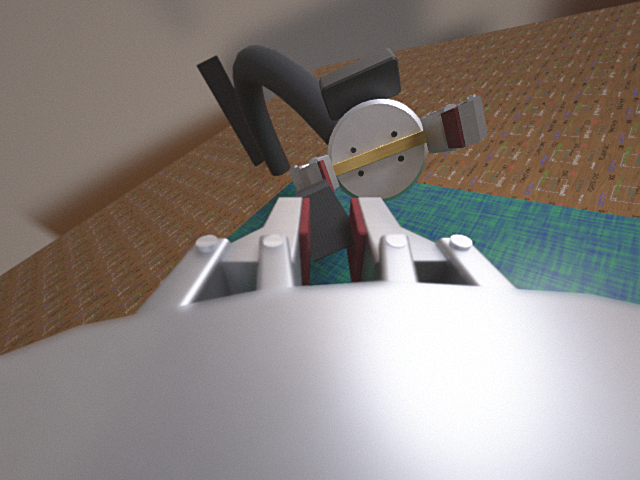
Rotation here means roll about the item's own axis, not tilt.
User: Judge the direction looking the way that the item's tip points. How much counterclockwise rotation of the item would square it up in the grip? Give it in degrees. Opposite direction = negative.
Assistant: -21
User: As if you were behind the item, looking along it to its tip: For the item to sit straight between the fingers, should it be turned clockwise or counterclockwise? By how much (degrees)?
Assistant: clockwise, 21 deg
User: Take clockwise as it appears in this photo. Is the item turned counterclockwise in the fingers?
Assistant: yes
